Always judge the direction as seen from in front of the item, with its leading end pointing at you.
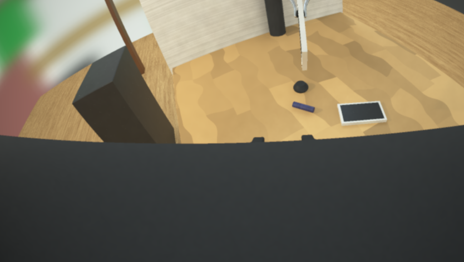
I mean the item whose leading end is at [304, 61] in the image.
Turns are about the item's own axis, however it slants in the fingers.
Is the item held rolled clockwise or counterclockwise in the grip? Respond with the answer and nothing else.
Counterclockwise
